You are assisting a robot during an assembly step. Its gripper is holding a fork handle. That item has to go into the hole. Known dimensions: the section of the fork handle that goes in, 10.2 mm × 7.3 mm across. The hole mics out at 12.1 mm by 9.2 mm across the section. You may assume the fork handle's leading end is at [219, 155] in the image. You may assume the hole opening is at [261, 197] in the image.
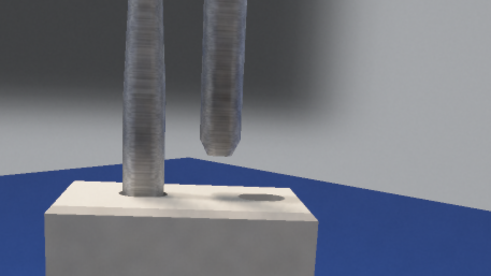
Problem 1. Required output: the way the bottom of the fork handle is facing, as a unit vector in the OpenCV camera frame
[-0.05, 0.97, 0.25]
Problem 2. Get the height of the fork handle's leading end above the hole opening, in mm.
10
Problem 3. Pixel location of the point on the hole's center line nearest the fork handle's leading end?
[263, 157]
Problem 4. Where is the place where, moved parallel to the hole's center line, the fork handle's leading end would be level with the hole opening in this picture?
[217, 194]
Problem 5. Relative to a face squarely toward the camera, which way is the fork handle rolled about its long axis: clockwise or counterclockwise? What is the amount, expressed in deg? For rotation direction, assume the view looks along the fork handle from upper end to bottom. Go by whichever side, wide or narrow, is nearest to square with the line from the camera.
4° counterclockwise
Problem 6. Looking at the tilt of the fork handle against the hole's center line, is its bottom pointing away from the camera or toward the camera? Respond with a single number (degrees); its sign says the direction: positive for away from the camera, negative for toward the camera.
0
